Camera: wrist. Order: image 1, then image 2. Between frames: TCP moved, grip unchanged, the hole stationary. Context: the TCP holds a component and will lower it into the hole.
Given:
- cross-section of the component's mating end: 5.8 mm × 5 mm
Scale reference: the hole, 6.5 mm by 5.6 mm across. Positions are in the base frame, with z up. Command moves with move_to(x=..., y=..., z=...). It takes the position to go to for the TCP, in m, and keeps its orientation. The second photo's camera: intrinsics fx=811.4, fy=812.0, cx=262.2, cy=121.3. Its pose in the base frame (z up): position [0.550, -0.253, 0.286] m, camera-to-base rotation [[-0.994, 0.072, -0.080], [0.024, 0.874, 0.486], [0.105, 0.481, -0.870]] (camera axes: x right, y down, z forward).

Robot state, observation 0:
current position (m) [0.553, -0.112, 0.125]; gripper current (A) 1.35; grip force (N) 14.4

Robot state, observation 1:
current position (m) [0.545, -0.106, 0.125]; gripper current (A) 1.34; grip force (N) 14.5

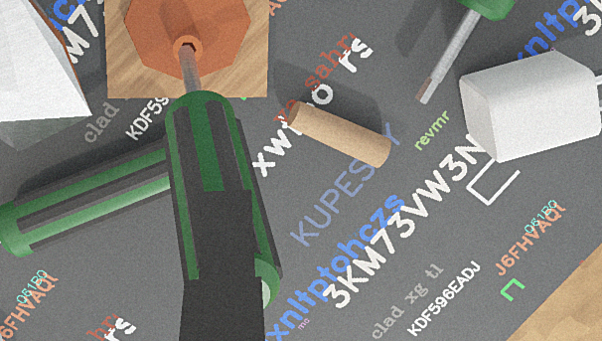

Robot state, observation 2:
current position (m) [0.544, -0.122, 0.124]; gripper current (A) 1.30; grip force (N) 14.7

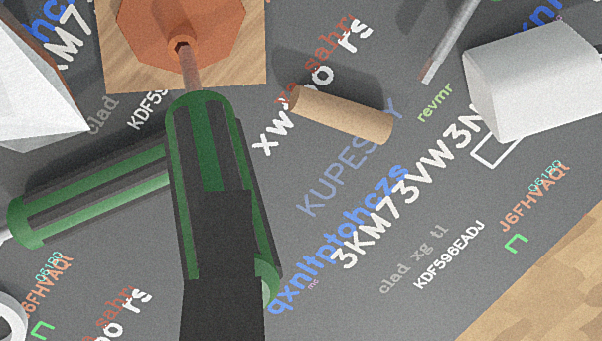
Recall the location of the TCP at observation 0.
[0.553, -0.112, 0.125]
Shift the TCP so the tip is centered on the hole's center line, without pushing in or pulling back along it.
move_to(x=0.545, y=-0.122, z=0.124)
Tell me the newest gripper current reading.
1.30 A
